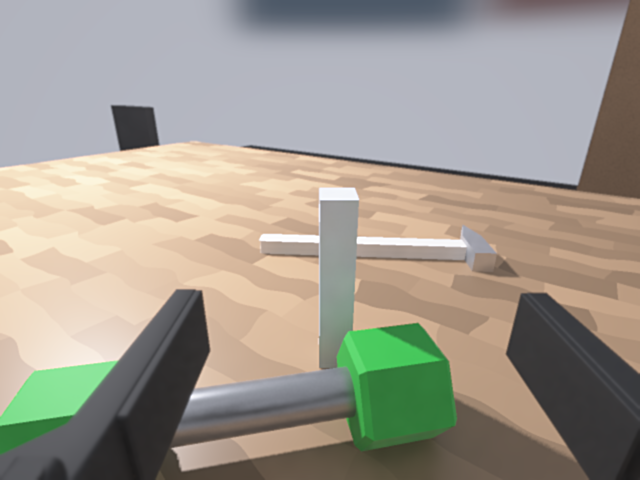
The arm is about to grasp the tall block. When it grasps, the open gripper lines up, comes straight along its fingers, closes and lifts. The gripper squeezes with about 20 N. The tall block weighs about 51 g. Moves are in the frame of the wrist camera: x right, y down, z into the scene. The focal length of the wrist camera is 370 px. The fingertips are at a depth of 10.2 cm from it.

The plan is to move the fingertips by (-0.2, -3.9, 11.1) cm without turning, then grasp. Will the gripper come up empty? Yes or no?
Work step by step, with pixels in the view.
Open fingertips: (262, 211) and (408, 212)
Their height above the table: 10.1 cm
Way in: clear.
The fingers overlap it by 1.4 cm from their tips.
Width at the pads: 2.0 cm
Once gripped, the pads press on it head-on.
Weight: about 51 g
Center of mass: (335, 282)
The pads can hold that.
Answer: No

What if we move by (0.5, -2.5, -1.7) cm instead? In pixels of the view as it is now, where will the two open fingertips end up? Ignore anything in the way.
(206, 227) and (571, 230)

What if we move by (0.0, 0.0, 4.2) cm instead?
(240, 297) and (455, 299)

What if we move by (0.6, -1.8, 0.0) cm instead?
(228, 255) and (533, 258)

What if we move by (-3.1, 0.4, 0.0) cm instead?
(94, 336) and (398, 339)
